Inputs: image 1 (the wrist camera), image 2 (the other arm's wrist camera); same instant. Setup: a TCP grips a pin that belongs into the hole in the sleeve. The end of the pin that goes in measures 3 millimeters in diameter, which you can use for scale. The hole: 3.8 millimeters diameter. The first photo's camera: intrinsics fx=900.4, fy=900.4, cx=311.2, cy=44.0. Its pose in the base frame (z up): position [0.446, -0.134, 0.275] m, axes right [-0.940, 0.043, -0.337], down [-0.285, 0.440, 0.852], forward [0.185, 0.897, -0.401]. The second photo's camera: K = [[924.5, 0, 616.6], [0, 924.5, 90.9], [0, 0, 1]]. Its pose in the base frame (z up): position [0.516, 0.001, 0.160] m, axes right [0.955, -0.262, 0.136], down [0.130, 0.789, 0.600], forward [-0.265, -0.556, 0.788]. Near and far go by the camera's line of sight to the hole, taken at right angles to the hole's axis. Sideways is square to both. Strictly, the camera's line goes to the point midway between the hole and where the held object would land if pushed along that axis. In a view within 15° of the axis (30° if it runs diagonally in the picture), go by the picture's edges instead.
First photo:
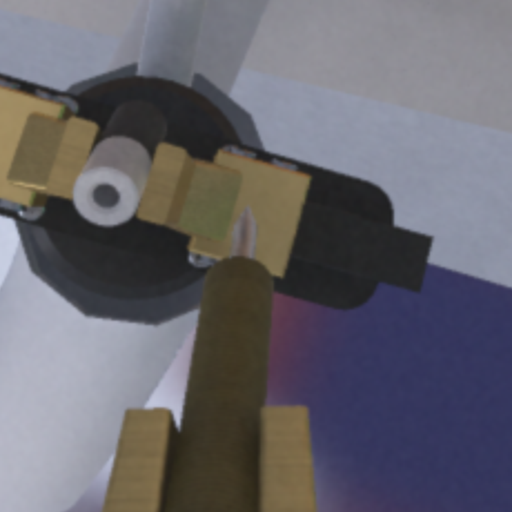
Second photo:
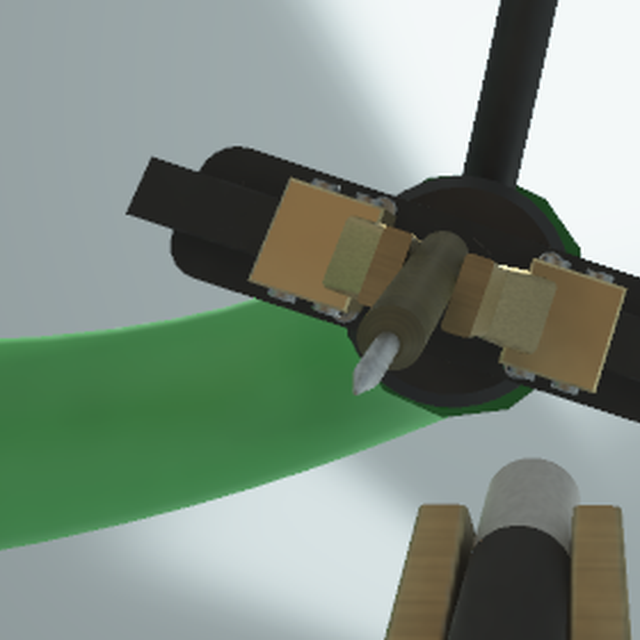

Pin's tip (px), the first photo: (248, 207)
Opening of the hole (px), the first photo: (105, 198)
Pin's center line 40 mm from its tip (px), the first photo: (217, 466)
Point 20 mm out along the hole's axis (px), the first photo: (65, 282)
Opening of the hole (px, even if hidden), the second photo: (534, 497)
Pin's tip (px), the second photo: (355, 393)
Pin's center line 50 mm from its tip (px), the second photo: (443, 255)
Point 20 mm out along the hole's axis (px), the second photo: (553, 391)
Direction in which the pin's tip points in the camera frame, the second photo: [0.01, 0.10, -0.99]
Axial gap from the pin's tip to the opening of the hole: 5.5 mm
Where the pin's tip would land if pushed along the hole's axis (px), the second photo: (337, 423)
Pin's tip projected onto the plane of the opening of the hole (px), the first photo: (251, 187)
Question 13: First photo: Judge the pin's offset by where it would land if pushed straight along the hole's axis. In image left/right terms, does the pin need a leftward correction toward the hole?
Yes
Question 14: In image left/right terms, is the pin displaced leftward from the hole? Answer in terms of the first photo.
No
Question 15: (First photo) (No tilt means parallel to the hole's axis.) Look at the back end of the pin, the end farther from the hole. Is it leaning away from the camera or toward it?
Away
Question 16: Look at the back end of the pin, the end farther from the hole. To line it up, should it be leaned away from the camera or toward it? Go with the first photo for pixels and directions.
Toward it
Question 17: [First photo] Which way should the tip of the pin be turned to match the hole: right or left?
Right
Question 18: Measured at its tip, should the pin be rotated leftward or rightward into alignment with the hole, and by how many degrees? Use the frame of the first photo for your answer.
Rightward, 2.1°
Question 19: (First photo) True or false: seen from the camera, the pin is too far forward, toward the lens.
True
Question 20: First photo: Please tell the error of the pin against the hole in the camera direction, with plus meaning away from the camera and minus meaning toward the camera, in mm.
-8.0 mm
